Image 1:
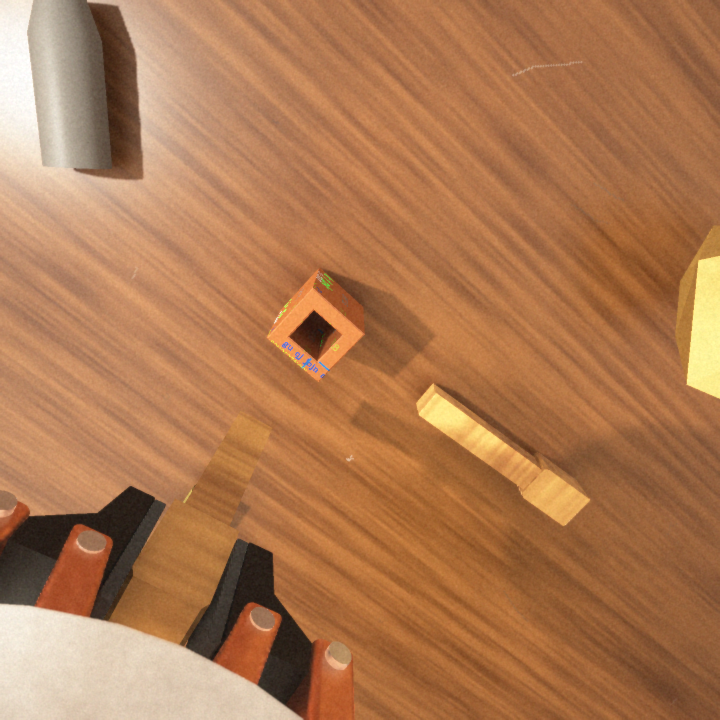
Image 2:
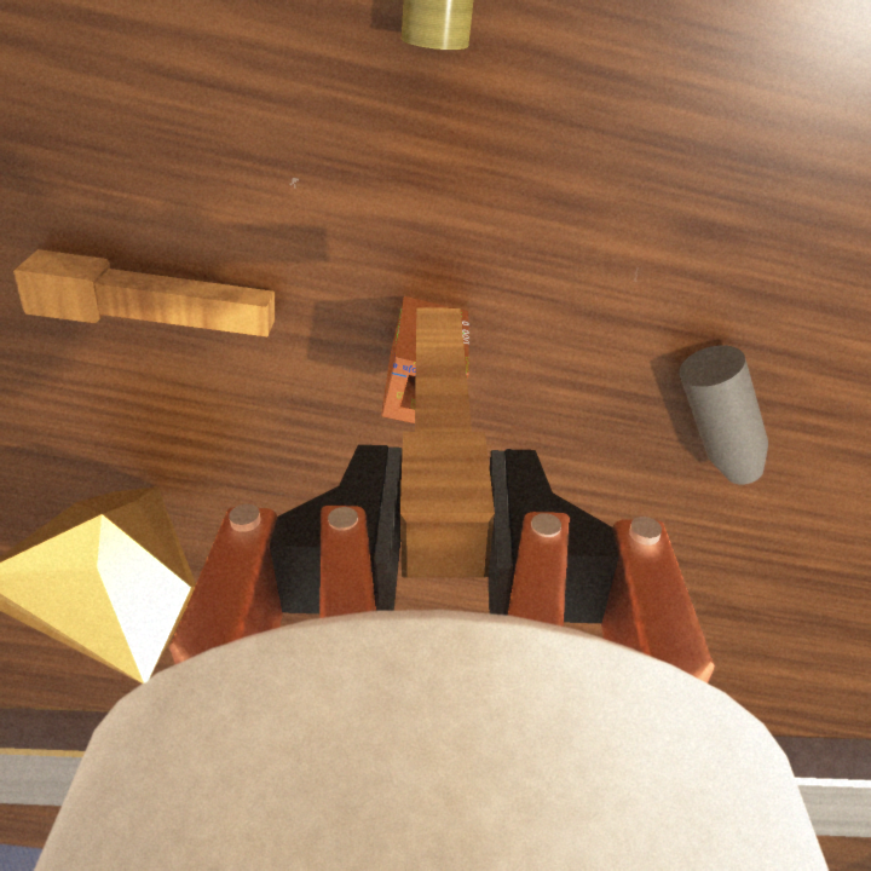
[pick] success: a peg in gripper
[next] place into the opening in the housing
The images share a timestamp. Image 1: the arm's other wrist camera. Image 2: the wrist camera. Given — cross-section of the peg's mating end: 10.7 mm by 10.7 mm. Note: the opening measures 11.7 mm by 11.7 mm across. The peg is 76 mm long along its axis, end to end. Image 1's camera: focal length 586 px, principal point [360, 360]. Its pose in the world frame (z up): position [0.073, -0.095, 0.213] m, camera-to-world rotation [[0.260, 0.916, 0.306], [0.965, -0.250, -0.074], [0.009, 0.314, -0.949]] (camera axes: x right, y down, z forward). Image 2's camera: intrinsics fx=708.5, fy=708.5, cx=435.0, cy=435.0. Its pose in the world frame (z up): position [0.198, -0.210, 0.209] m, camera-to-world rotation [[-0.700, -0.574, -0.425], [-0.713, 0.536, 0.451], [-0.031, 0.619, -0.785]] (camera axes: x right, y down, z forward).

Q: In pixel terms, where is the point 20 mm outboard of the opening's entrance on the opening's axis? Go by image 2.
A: [420, 438]
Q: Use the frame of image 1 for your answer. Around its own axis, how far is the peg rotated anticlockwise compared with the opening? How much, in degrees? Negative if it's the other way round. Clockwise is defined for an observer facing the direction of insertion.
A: 13
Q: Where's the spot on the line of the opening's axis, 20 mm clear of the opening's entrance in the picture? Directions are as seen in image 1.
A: [311, 356]
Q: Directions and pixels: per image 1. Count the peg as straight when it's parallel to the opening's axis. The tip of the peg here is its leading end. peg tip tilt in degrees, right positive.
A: 3
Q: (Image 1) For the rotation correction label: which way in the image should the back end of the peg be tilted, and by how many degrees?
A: Right, 3°
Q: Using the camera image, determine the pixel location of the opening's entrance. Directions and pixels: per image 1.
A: [315, 336]
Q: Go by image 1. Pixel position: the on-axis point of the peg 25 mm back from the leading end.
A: [227, 474]
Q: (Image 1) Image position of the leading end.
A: [248, 432]
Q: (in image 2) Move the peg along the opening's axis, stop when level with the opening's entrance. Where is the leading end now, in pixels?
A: [439, 298]
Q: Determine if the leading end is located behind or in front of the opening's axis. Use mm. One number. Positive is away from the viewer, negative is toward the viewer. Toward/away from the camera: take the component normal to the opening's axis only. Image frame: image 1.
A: 30.7
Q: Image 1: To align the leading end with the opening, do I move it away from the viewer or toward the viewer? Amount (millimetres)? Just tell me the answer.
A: 30.7 mm toward
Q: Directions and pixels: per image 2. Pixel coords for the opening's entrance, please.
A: [423, 396]
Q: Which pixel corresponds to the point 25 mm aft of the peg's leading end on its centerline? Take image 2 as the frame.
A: [440, 381]
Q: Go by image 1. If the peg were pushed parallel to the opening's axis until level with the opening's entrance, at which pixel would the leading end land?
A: [256, 412]
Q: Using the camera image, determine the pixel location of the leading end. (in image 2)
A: [438, 326]
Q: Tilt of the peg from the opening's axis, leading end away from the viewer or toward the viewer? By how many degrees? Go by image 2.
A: 1° away
